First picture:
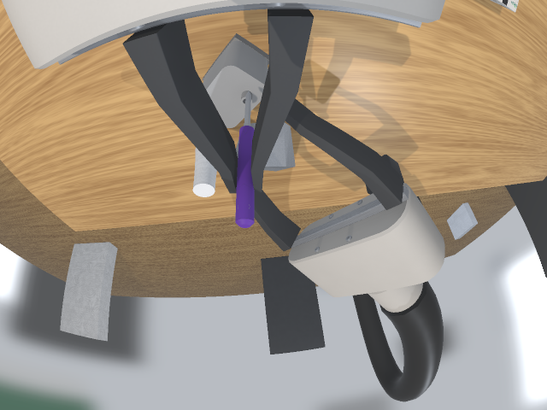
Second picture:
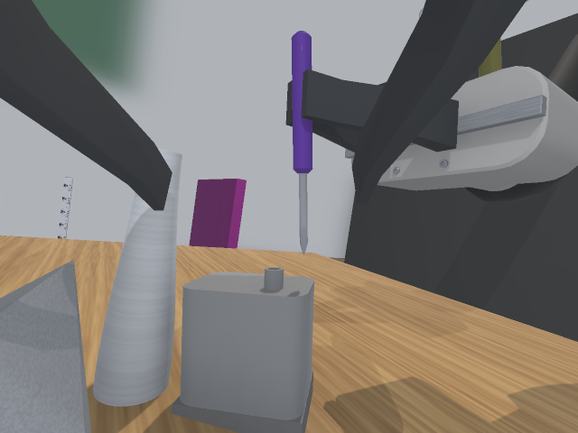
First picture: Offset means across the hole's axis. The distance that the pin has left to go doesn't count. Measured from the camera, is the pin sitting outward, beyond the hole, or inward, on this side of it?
Inward
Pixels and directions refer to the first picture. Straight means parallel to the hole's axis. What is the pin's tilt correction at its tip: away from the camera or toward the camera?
The tip needs 3° away from the camera.
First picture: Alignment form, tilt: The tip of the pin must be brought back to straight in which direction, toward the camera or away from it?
The tip must be brought back 3° away from the camera.
